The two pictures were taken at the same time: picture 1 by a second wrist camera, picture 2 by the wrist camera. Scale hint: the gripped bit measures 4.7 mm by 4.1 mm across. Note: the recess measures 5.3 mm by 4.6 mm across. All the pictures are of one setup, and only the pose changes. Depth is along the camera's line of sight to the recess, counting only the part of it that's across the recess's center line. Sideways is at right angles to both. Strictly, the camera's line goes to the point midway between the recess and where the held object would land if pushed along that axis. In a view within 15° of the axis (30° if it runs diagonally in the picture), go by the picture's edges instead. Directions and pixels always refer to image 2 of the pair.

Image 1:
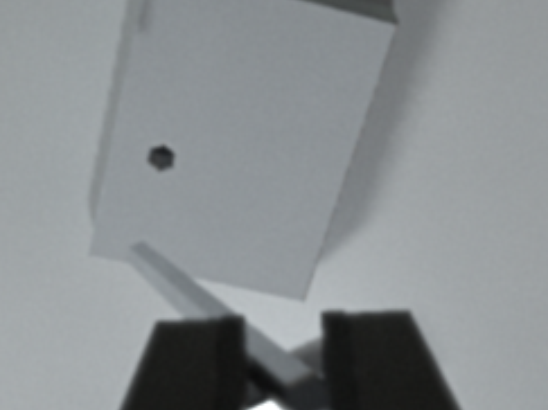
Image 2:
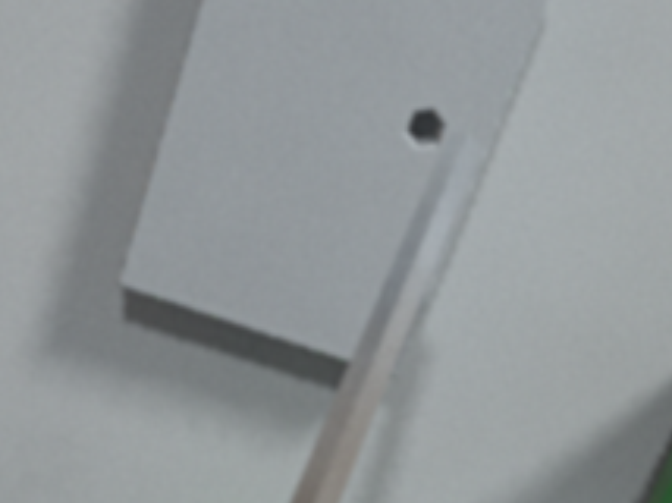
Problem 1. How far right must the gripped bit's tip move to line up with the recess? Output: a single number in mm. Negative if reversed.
-1.4
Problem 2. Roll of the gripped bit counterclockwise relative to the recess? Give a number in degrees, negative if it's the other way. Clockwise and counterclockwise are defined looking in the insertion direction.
+3
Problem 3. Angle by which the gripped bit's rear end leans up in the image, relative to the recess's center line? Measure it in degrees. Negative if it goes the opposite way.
-20
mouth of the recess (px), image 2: (425, 128)

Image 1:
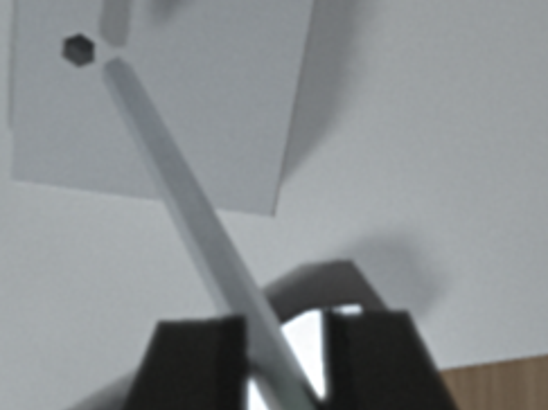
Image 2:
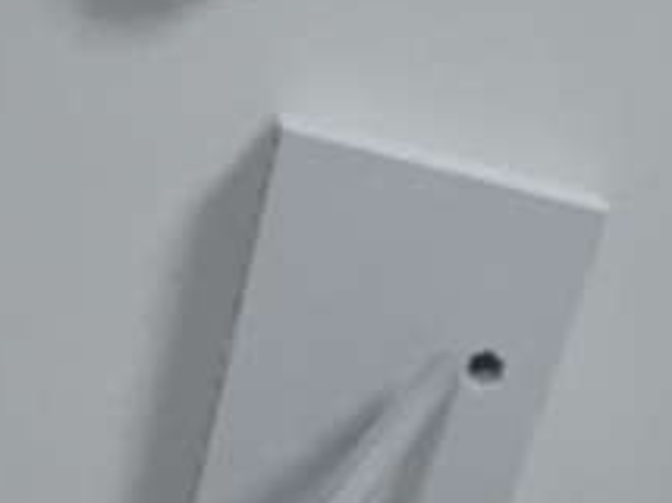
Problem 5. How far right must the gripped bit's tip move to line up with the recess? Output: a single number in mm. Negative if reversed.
+4.6
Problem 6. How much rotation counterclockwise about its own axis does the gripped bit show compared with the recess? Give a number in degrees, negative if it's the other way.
-1
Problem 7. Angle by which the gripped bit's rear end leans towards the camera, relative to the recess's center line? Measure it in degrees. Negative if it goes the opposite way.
+10
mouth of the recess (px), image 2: (484, 370)

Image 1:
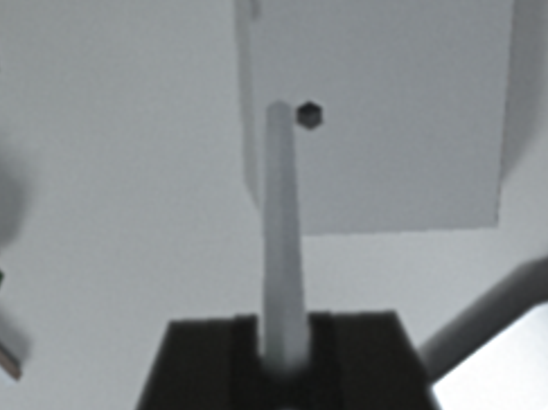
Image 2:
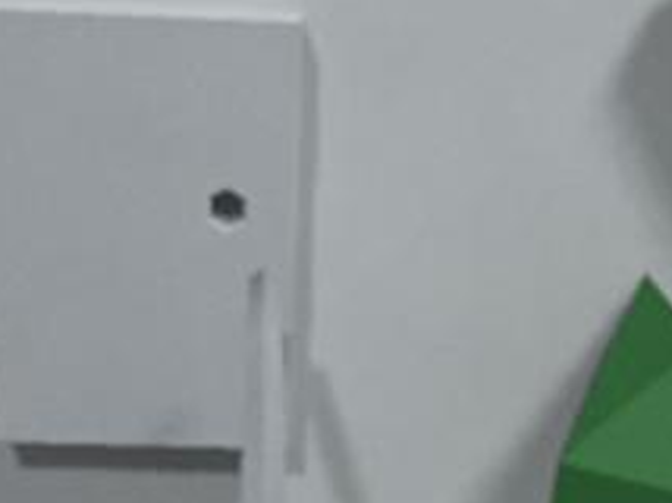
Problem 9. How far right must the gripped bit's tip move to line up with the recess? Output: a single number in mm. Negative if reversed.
-5.1
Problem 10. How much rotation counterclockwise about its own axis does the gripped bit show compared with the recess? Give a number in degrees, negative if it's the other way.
0
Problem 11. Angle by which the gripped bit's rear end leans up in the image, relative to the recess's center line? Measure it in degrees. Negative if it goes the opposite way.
-4
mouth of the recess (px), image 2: (226, 209)

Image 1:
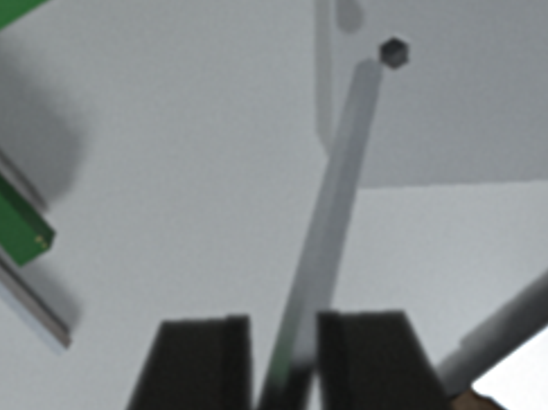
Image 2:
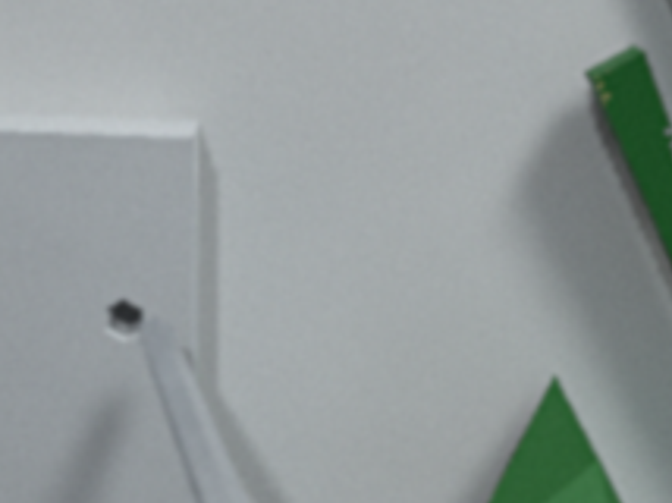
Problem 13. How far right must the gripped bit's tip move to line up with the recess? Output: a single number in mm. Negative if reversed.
-4.4
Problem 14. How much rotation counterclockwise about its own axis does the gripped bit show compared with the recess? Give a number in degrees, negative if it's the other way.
-4
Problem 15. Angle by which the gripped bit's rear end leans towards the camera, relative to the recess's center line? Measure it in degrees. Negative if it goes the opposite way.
+4
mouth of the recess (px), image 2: (124, 320)

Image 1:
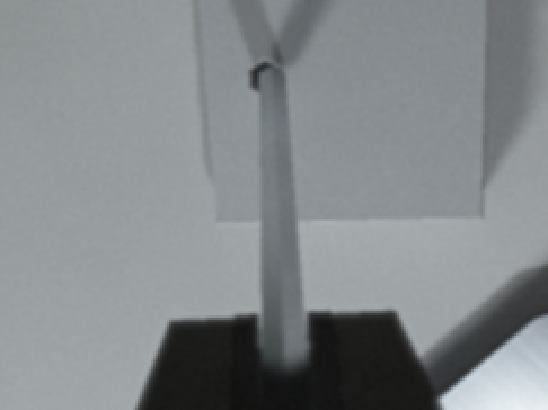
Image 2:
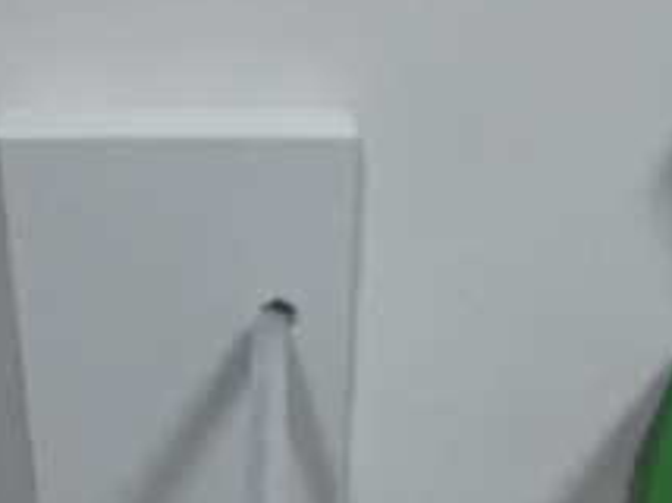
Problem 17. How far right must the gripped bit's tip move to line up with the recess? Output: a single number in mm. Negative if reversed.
+1.2
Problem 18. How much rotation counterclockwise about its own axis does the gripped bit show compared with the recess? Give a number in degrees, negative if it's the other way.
-1
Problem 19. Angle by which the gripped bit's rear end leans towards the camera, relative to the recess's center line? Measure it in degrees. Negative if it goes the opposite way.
+9
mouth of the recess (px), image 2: (277, 318)
